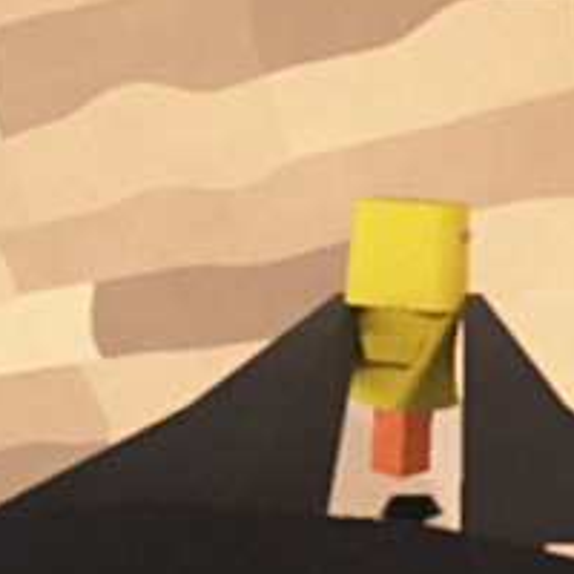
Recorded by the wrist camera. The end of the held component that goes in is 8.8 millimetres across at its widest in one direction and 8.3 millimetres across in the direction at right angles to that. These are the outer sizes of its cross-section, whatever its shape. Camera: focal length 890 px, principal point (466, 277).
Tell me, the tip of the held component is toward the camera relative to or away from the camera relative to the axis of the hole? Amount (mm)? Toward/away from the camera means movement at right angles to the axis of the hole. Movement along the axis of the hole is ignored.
Toward, 1.0 mm

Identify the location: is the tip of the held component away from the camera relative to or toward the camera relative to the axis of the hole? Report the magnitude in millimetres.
Toward, 1.0 mm

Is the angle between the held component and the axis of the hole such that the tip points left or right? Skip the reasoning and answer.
Left

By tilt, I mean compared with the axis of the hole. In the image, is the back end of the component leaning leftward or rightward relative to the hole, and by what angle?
Rightward, 3°

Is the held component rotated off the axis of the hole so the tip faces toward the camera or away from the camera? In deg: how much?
Toward, 9 degrees

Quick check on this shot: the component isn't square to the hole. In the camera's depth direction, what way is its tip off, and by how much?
Toward the camera, 9°

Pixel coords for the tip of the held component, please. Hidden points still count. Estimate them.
(400, 468)

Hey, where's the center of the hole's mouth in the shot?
(411, 508)

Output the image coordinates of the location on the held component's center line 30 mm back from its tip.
(410, 269)

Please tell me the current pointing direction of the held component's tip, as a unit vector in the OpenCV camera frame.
[-0.06, 0.99, 0.14]

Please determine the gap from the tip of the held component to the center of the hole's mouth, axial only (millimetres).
7.5 mm

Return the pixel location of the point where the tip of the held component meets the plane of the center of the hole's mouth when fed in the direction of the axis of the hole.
(400, 512)

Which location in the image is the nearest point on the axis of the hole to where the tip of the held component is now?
(411, 464)
